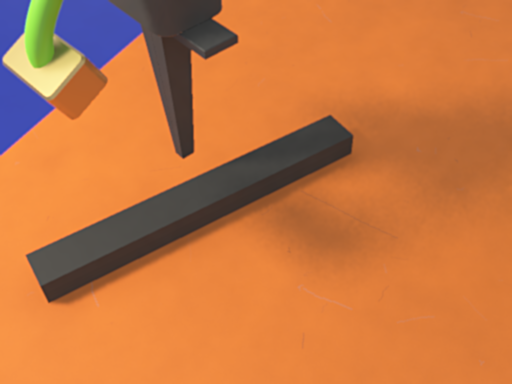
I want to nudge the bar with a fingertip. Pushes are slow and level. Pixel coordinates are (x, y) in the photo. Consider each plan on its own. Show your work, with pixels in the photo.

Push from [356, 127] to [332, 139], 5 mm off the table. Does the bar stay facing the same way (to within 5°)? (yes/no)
Center of mass: [203, 199]
The line of the push goes through the center of mass.
That leaves almost no lever to turn it.
Answer: yes

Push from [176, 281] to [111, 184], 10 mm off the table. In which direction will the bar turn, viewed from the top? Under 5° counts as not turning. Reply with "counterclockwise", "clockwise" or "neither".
Center of mass: [203, 199]
Looking along the push, its line passes 49 mm left of the center of mass.
Pushing on the left turns it clockwise.
Answer: clockwise

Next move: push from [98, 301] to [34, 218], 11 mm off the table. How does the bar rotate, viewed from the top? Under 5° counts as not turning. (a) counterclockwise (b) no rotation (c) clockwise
Center of mass: [203, 199]
Looking along the push, its line passes 100 mm left of the center of mass.
Pushing on the left turns it clockwise.
Answer: c

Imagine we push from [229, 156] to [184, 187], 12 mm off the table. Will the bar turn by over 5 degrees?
Center of mass: [203, 199]
Looking along the push, its line passes 17 mm right of the center of mass.
The fingertip meets that side 79° from head-on, so it slides along it, and the force ends up near the center of mass.
Answer: No.

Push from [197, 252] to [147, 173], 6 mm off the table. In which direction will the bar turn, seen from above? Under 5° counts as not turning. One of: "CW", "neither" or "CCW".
Center of mass: [203, 199]
Looking along the push, its line passes 23 mm left of the center of mass.
Pushing on the left turns it clockwise.
Answer: CW

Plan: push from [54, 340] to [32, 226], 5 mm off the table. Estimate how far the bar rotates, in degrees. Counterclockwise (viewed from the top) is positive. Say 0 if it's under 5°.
Center of mass: [203, 199]
Looking along the push, its line passes 119 mm left of the center of mass.
Pushing on the left turns it clockwise.
Answer: -24
